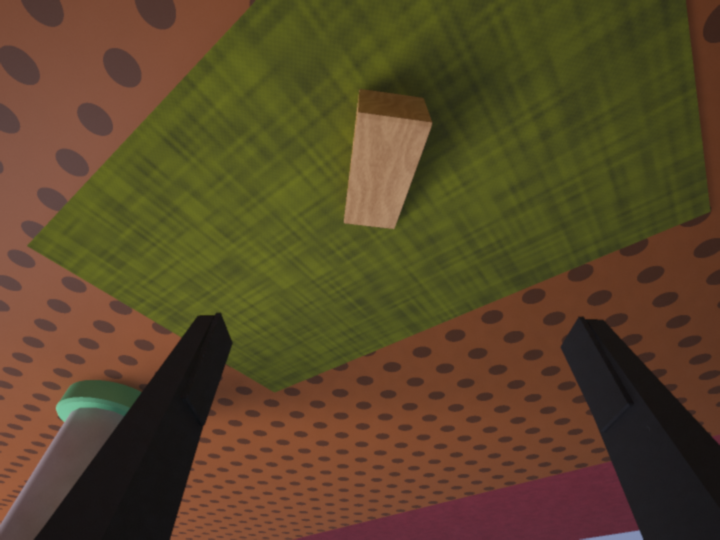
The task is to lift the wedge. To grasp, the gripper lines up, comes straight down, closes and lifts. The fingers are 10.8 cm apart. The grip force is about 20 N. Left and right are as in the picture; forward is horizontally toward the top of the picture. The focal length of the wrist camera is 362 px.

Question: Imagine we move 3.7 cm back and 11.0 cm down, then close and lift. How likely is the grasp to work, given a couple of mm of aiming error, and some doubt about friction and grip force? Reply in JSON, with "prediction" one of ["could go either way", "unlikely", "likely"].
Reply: {"prediction": "could go either way"}

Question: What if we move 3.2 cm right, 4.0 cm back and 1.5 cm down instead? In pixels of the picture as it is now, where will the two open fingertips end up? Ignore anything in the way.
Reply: (335, 362) and (593, 365)

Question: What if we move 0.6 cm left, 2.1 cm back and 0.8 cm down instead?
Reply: (231, 347) and (521, 351)

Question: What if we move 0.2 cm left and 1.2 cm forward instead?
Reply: (212, 302) and (578, 305)

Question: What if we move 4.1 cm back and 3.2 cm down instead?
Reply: (269, 329) and (504, 331)
